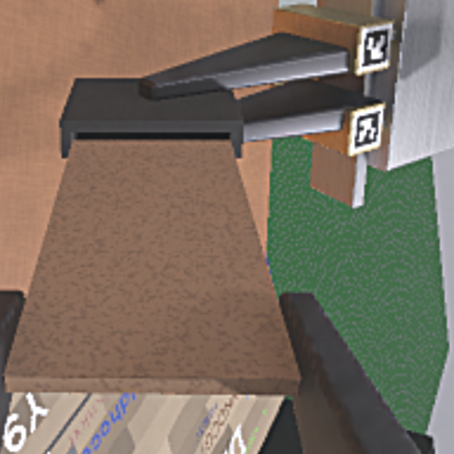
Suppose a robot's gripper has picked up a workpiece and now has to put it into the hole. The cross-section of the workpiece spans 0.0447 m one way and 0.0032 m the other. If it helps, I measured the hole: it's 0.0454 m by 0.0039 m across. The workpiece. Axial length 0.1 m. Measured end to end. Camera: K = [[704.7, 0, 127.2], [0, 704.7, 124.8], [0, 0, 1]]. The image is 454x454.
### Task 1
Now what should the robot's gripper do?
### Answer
It's lined up and straight, so guide it straight in.
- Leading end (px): (151, 145)
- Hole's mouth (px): (151, 139)
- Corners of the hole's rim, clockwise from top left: (73, 133), (229, 133), (229, 146), (74, 145)
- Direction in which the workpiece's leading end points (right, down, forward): [0.03, -0.34, 0.94]
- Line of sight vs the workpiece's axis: 21°
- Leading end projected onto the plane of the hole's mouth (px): (151, 138)
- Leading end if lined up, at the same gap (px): (151, 147)
